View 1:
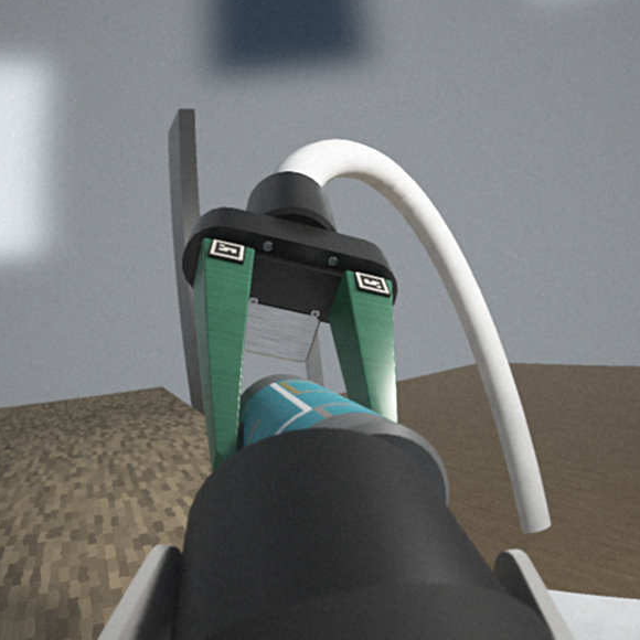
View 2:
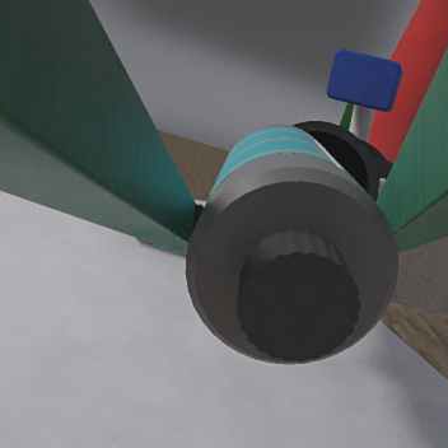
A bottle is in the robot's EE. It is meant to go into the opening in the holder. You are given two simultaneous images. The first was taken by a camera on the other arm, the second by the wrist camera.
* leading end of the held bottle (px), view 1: [372, 514]
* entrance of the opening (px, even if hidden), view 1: [315, 542]
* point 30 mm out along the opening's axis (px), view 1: [300, 470]
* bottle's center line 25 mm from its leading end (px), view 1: [336, 479]
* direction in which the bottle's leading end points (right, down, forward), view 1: [0.35, 0.00, -0.94]
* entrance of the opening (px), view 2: [314, 190]
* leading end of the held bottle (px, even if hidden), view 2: [278, 182]
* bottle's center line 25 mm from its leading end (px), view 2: [280, 198]
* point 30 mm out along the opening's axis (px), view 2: [314, 189]
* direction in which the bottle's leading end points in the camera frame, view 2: [-0.07, -0.46, 0.89]
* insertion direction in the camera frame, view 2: [0.04, -0.26, 0.97]
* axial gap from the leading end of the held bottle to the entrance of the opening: 9.2 mm
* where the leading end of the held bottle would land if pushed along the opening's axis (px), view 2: [280, 183]
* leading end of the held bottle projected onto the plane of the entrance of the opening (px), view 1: [383, 538]
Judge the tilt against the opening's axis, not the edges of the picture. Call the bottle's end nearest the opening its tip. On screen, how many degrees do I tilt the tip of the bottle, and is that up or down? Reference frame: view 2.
12°, down
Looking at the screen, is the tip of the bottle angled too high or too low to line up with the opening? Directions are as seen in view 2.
Too high
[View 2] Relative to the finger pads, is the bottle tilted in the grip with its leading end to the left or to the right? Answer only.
left
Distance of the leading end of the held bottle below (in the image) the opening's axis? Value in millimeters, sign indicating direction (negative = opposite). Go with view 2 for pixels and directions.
-2.6
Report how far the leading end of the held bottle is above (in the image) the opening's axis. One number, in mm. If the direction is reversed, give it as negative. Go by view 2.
+2.6
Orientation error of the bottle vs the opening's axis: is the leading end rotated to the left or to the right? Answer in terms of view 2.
left
